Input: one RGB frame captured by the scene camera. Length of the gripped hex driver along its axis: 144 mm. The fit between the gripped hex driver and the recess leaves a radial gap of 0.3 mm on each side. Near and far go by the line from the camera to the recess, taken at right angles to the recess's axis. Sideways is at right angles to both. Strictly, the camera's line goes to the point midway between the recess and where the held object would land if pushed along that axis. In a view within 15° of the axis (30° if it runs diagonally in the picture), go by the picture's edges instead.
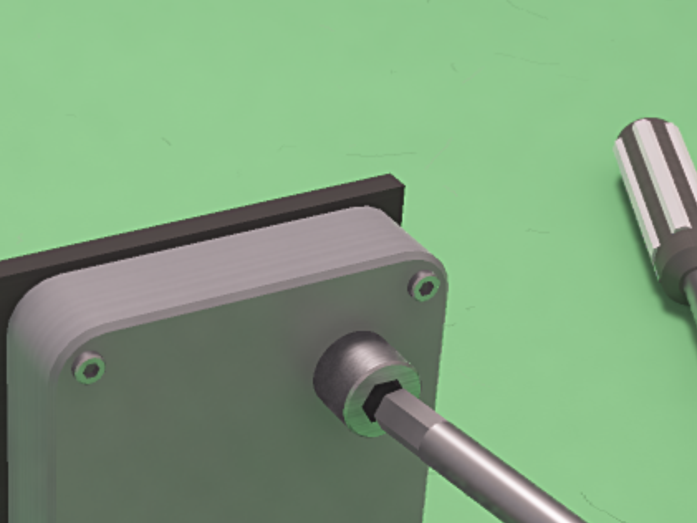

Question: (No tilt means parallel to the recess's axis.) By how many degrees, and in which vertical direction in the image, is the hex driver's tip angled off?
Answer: 6° down
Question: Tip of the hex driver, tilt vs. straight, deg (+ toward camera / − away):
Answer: 6°
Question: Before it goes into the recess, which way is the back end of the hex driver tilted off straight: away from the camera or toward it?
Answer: The back end is tilted 6° away from the camera.
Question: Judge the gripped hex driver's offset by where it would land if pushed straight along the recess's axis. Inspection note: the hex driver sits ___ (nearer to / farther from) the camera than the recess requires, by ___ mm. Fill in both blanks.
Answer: Farther from, 1.2 mm
